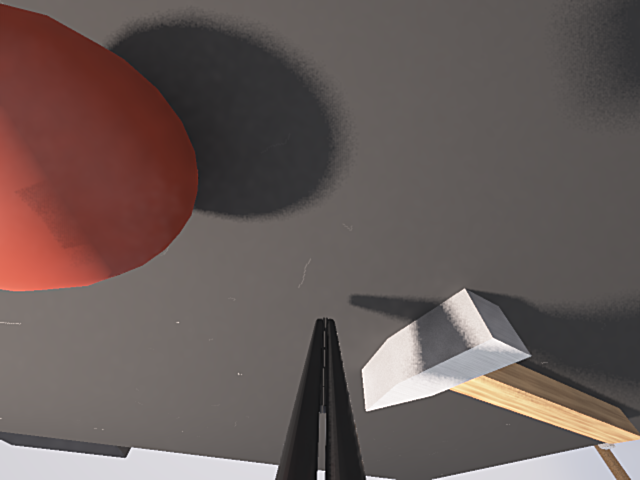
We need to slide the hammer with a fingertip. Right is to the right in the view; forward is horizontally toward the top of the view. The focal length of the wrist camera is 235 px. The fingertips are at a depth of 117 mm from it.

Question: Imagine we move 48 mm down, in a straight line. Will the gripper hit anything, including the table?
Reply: Yes.
